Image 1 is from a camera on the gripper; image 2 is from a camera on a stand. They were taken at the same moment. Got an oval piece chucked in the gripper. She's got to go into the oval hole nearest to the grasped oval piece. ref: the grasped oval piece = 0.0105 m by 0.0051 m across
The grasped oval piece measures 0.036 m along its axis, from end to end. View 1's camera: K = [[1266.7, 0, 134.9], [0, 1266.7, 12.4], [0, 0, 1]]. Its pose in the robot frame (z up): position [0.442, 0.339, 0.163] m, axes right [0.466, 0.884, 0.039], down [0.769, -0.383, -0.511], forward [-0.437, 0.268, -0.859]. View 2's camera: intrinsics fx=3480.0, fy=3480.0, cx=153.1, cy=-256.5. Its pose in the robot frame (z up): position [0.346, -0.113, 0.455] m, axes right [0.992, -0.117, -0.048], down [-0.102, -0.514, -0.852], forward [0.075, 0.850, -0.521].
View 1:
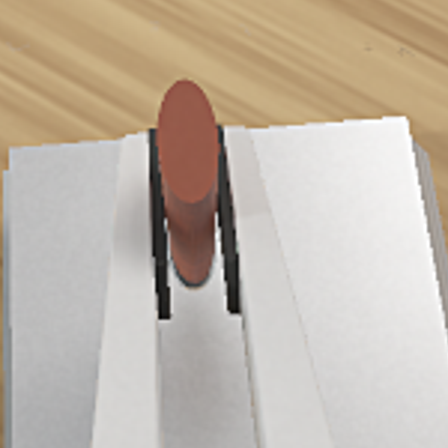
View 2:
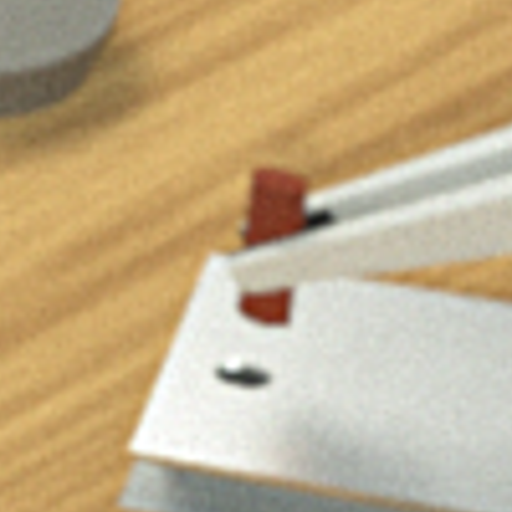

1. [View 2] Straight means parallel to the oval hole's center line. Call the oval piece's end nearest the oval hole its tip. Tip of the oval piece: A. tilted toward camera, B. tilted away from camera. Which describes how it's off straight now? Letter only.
B
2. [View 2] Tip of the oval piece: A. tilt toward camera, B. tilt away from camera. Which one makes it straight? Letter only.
A
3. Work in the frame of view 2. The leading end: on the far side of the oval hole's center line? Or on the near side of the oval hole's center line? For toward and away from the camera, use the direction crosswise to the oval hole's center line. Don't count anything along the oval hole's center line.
Near side
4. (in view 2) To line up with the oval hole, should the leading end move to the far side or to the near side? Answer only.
Far side
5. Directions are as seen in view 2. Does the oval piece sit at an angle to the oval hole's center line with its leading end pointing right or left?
Left
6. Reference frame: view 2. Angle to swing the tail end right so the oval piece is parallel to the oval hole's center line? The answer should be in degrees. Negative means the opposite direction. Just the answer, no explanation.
-8
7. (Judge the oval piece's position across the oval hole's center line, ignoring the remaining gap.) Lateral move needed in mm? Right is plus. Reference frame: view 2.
-4.7 mm
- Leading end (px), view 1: (191, 234)
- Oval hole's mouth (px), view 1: (190, 244)
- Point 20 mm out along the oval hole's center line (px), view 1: (187, 180)
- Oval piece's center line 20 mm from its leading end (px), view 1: (189, 188)
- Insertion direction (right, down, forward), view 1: [0.06, 0.51, 0.86]
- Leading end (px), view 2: (263, 315)
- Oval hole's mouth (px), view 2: (243, 375)
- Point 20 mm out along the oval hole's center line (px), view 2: (236, 299)
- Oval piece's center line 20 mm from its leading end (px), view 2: (272, 241)
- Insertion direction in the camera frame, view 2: [0.08, 0.80, 0.60]
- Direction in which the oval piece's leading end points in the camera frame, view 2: [-0.06, 0.77, 0.63]
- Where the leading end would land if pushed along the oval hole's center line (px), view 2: (268, 379)
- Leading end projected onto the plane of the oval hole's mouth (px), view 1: (194, 284)
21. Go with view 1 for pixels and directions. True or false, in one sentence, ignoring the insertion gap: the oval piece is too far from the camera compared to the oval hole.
False, it is not too far from the camera.
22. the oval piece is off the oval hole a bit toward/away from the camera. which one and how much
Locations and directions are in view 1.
toward, 5.0 mm
